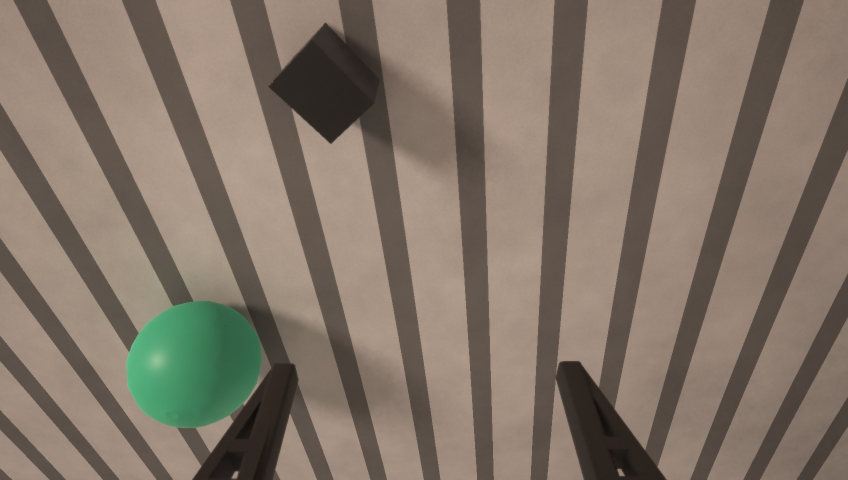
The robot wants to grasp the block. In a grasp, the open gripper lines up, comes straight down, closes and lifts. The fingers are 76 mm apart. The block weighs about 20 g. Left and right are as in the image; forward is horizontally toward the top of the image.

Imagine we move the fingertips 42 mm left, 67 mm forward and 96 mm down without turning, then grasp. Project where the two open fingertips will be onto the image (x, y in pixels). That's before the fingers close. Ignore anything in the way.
(213, 49) and (415, 47)

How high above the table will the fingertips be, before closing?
18 mm

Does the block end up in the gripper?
No
